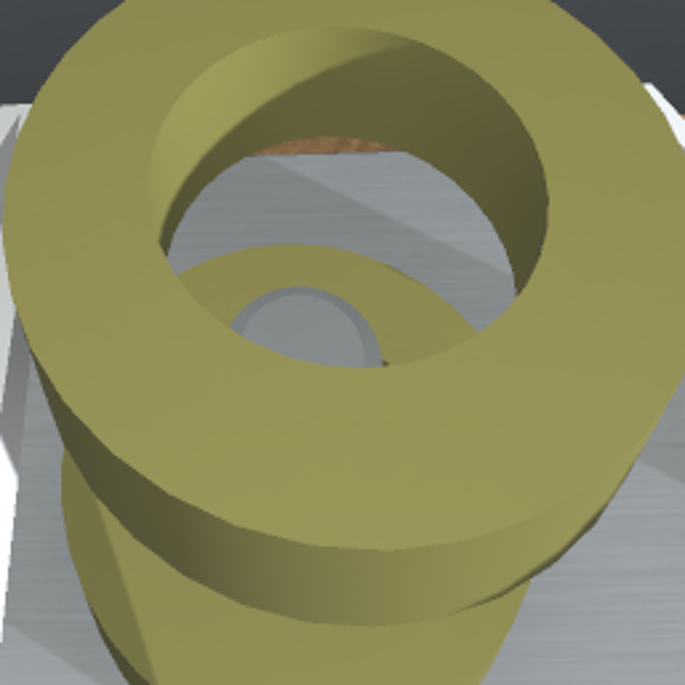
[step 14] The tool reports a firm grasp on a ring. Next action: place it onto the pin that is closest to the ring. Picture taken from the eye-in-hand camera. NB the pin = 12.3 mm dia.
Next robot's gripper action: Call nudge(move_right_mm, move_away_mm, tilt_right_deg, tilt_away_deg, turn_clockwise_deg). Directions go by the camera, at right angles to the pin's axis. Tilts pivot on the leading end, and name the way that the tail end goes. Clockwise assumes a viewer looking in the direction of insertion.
nudge(-2.3, -0.3, 0, 0, 0)
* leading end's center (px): (337, 280)
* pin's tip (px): (301, 352)
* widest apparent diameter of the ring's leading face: 625 px
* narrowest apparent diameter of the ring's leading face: 568 px
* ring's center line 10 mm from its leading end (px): (343, 199)
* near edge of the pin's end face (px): (297, 414)
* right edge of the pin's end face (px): (363, 358)
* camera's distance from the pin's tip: 8.8 cm
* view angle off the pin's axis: 25 deg
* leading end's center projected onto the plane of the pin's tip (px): (332, 350)
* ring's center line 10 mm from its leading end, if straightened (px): (343, 199)
